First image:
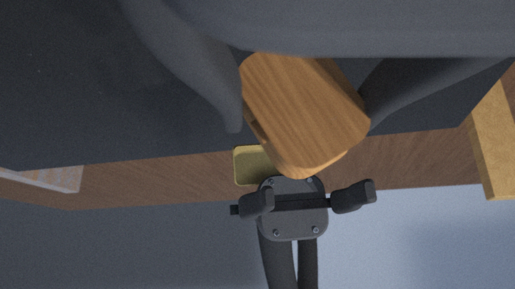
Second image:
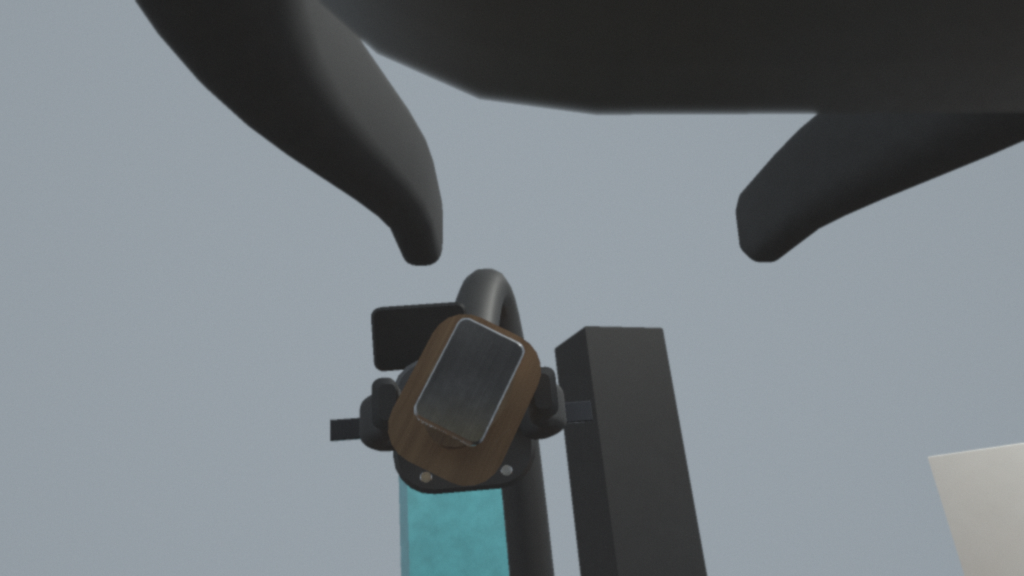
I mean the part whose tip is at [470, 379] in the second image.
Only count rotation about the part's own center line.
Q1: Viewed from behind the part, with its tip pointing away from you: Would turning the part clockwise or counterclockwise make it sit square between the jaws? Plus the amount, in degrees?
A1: 30° clockwise
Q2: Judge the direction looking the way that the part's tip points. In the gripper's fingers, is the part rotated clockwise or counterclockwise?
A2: counterclockwise
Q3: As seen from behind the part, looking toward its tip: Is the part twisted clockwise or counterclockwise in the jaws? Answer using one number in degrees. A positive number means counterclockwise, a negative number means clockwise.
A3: 30
